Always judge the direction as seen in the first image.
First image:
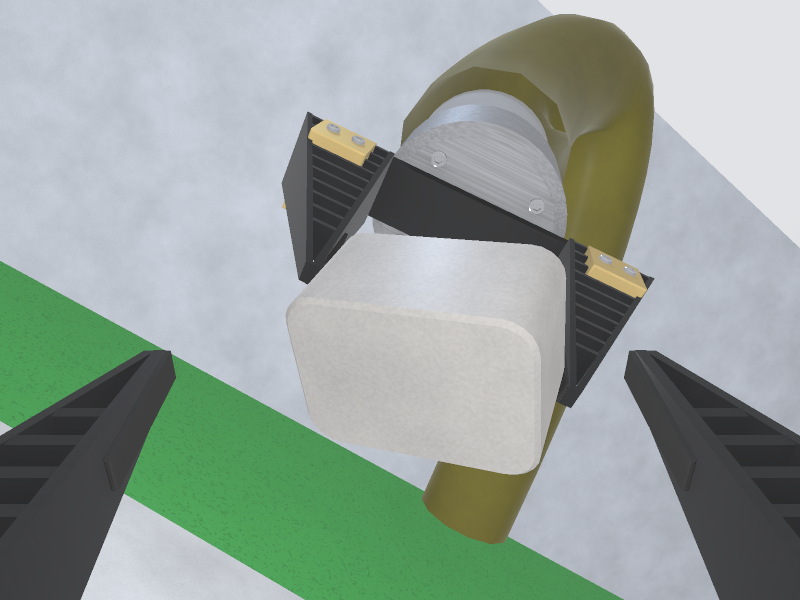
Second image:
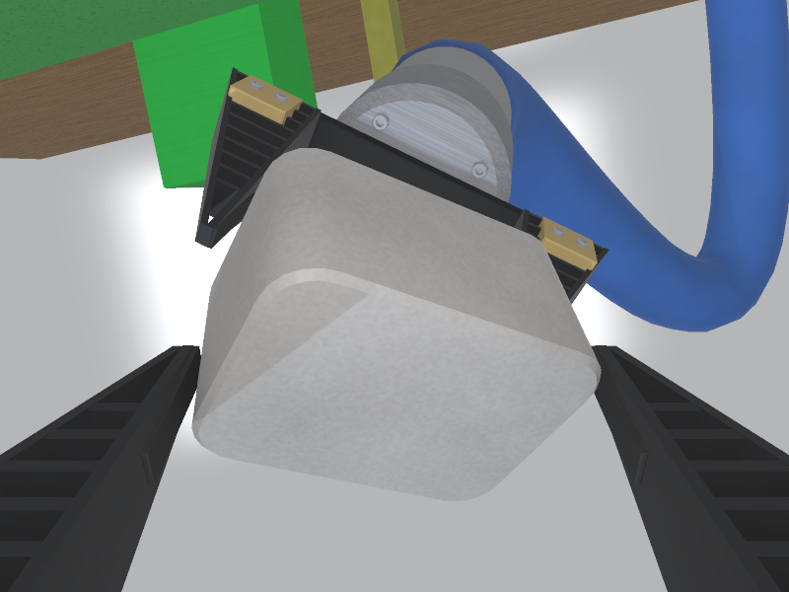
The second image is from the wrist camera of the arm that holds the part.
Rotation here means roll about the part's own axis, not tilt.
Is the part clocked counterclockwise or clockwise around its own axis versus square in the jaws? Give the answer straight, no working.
counterclockwise
